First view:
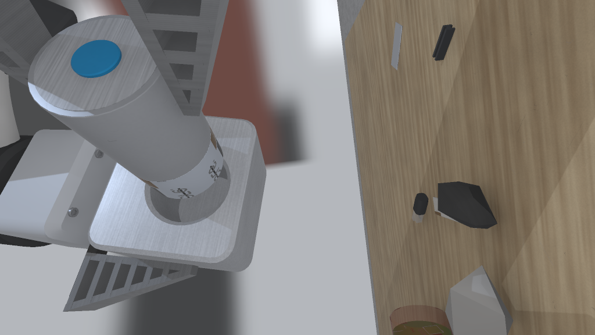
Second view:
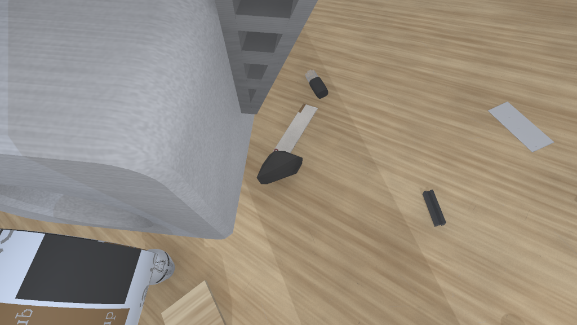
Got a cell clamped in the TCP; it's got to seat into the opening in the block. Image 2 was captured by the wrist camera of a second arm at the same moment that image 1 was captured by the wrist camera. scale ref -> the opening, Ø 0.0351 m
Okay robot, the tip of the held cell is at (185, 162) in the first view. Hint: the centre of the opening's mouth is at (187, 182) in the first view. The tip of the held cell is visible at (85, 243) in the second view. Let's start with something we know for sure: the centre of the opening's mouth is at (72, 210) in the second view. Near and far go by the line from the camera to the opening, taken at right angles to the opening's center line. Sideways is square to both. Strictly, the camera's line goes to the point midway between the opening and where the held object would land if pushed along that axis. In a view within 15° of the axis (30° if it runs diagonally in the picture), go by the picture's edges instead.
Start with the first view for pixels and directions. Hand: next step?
Move the cell 6.6 mm down in the image. Then slide it straight in.
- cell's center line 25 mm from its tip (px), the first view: (161, 134)
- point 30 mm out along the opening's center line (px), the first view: (158, 153)
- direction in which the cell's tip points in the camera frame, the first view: [0.00, 0.42, 0.91]
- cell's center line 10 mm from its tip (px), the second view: (66, 289)
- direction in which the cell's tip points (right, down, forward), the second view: [0.10, -0.90, 0.43]
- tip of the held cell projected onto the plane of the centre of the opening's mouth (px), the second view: (97, 213)
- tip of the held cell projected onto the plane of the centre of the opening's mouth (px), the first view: (191, 169)
